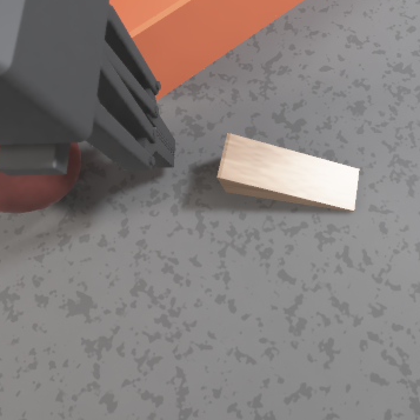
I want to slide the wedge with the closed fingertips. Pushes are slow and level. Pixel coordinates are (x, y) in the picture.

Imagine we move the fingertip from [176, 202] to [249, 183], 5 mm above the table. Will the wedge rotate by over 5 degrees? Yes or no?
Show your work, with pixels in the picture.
In the picture, it goes mostly right.
The center of mass is at [275, 173].
The push's line passes through the center of mass.
Pushing right, through the center of mass, slides it with almost no turn.
Answer: No
